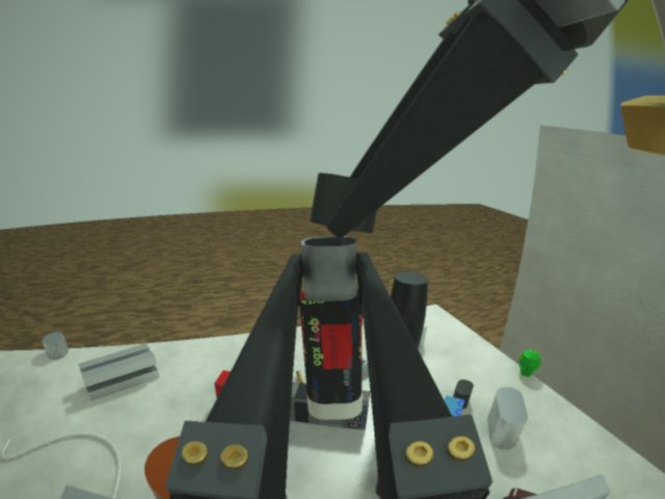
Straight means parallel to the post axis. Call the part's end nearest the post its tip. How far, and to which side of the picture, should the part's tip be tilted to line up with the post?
12° to the right
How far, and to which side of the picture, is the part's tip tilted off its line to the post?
12° to the left
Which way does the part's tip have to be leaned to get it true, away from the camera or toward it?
Away
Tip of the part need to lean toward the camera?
No
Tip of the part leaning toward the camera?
Yes
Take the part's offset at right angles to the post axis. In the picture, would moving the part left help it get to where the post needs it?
Yes
